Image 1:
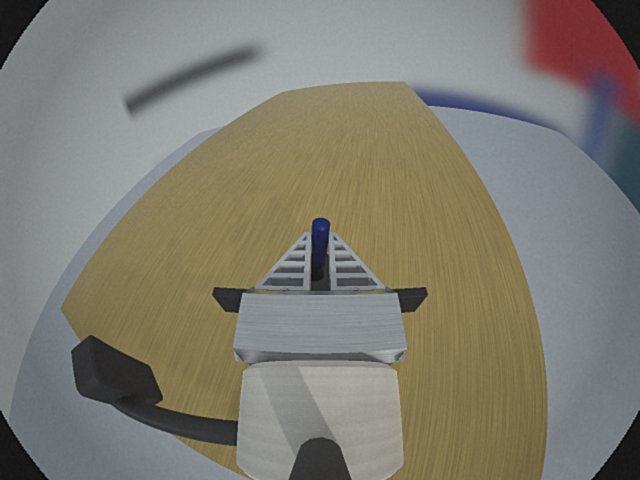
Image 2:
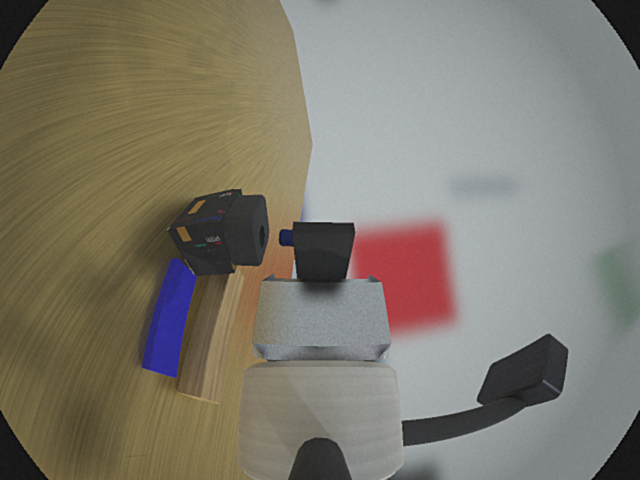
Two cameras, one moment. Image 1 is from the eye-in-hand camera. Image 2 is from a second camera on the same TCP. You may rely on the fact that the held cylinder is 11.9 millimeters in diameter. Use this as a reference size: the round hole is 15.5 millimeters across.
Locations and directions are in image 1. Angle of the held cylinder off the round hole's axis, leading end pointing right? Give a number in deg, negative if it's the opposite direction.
-3
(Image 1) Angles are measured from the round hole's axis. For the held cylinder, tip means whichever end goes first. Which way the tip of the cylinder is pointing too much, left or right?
It points too much to the left.
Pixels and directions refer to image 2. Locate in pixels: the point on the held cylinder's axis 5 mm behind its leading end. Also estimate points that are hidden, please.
[286, 237]
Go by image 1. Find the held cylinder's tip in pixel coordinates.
[318, 263]
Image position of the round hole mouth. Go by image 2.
[262, 236]
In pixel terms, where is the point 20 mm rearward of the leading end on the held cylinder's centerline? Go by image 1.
[319, 246]
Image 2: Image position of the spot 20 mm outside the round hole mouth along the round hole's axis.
[291, 236]
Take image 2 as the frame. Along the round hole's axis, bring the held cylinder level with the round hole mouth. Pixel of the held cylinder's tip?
[263, 237]
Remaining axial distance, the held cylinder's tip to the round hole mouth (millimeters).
12 mm
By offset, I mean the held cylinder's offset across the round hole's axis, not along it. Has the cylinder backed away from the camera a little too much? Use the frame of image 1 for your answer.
Yes
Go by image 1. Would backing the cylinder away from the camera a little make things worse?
Yes
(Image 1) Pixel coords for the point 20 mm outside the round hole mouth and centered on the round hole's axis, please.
[314, 258]
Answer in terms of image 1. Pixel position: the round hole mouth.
[315, 273]
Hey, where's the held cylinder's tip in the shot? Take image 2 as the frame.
[279, 237]
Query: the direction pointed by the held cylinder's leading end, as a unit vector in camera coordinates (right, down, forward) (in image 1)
[-0.05, 0.66, 0.75]
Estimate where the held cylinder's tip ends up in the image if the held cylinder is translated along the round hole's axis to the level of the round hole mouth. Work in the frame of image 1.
[318, 271]
